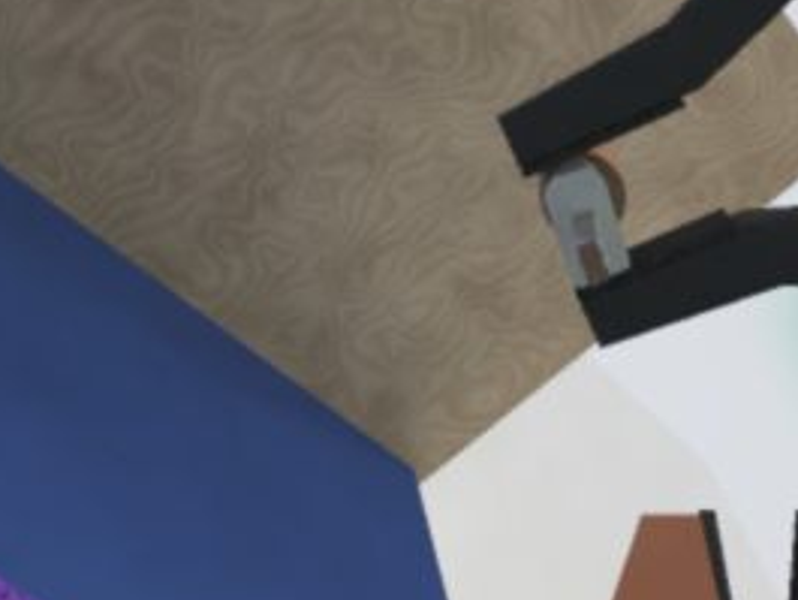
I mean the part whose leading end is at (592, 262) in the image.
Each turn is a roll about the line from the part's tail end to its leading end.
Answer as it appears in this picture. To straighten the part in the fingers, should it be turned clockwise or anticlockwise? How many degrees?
7° anticlockwise
